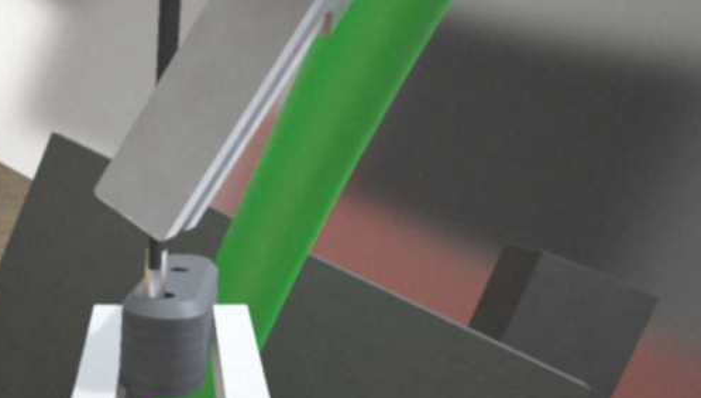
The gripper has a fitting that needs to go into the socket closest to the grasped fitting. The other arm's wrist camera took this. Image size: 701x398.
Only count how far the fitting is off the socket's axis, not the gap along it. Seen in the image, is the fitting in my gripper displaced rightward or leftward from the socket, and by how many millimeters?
Leftward, 2 mm
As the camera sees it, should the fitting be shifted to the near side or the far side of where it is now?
the far side
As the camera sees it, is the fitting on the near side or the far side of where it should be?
the near side
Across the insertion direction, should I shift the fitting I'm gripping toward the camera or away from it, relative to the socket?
I should shift it away from the camera.
